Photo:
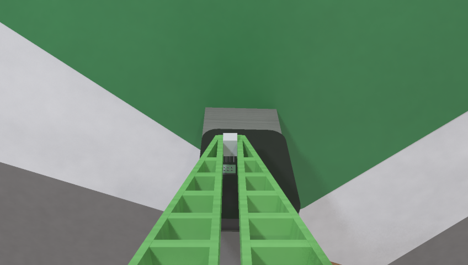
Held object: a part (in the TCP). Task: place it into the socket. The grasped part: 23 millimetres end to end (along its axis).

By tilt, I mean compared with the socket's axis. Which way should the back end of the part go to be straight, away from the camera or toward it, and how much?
Away from the camera, 8 degrees.
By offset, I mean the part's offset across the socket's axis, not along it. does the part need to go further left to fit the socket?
yes
